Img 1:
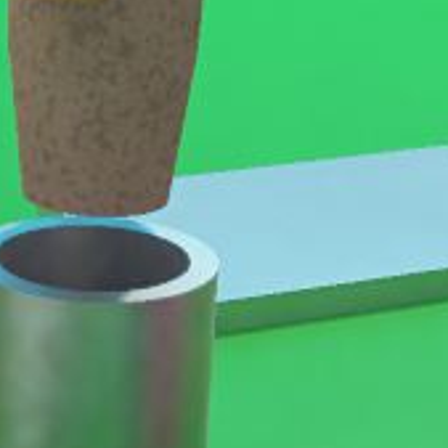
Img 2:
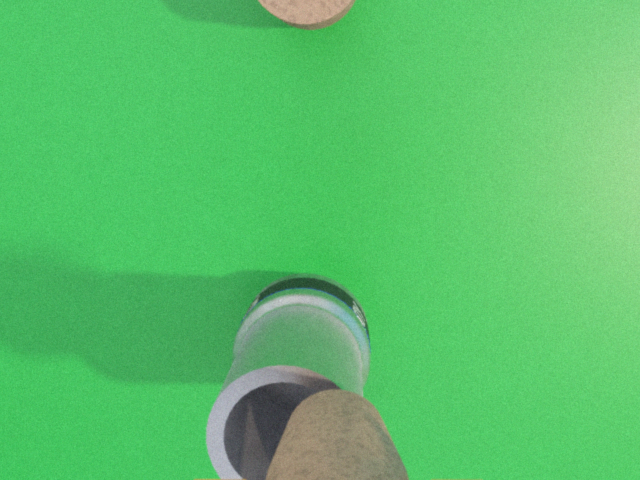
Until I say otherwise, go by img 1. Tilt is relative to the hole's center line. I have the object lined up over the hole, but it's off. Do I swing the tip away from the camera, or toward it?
Away from the camera.
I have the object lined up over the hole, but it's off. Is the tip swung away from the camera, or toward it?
Toward the camera.
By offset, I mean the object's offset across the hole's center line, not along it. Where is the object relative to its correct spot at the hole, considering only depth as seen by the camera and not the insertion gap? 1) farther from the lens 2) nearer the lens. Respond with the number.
1
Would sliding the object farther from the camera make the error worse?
Yes
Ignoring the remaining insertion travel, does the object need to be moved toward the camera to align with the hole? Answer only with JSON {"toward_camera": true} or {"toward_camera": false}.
{"toward_camera": true}
